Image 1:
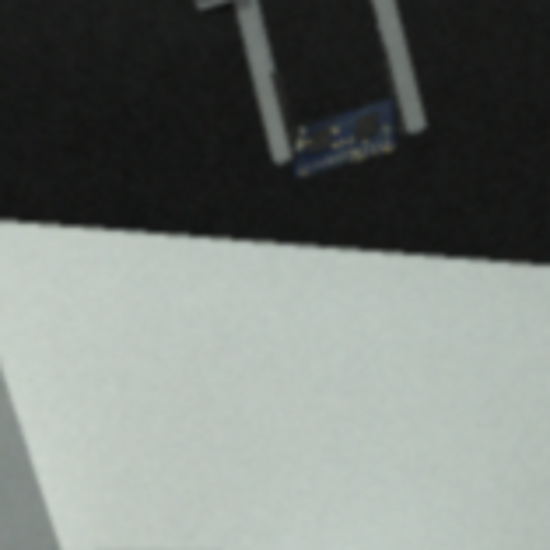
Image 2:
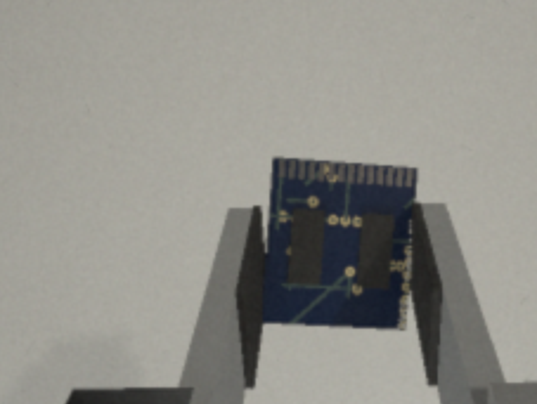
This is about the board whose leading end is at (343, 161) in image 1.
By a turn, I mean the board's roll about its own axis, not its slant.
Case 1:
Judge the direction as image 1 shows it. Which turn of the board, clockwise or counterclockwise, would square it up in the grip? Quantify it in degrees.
Clockwise, 7°

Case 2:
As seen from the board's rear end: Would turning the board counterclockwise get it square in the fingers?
Yes

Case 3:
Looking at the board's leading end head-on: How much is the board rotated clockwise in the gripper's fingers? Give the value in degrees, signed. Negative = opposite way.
-7
